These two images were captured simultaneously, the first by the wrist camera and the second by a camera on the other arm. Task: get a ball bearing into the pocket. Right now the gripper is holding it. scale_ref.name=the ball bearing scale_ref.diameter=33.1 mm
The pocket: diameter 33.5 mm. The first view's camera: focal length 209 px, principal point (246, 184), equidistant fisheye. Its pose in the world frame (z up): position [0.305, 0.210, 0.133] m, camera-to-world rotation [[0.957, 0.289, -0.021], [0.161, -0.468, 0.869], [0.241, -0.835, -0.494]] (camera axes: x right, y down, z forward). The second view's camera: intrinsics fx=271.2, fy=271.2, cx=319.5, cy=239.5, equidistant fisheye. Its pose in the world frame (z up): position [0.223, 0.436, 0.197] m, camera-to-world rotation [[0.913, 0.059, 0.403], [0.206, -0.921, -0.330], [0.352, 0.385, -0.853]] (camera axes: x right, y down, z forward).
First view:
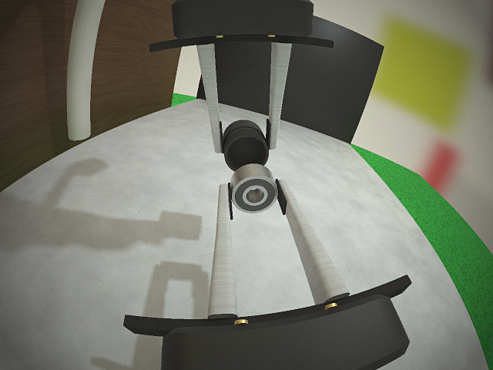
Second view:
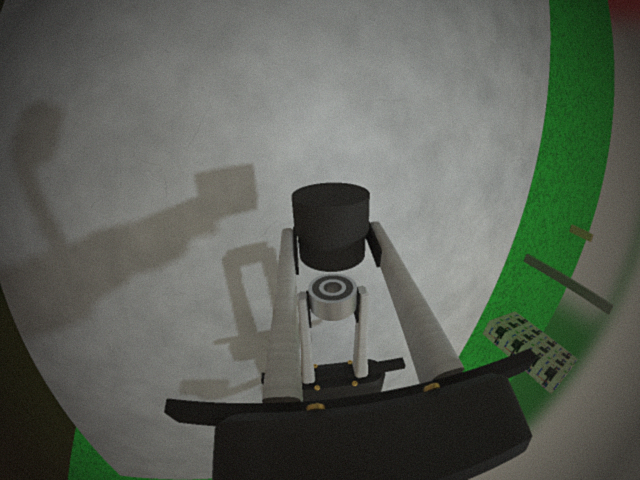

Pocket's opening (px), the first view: (246, 155)
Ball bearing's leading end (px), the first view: (252, 182)
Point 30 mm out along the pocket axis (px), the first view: (251, 173)
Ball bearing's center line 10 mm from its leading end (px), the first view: (253, 190)
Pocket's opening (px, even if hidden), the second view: (332, 253)
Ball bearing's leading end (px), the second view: (332, 287)
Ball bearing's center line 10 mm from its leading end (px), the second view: (332, 298)
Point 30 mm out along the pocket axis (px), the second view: (333, 293)
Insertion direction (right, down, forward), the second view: [-0.04, -0.88, -0.46]
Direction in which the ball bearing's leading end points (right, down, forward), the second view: [-0.04, -0.88, -0.46]
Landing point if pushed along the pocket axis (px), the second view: (331, 247)
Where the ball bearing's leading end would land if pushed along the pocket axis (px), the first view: (247, 163)
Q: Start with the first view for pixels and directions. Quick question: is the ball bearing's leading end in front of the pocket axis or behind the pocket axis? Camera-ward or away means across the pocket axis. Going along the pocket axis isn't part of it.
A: Behind
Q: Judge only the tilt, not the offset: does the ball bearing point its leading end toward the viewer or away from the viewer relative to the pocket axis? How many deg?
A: 0°
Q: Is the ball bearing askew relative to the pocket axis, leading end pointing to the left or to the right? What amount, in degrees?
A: 0°
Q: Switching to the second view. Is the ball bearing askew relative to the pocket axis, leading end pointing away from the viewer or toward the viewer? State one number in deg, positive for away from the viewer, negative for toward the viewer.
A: 0
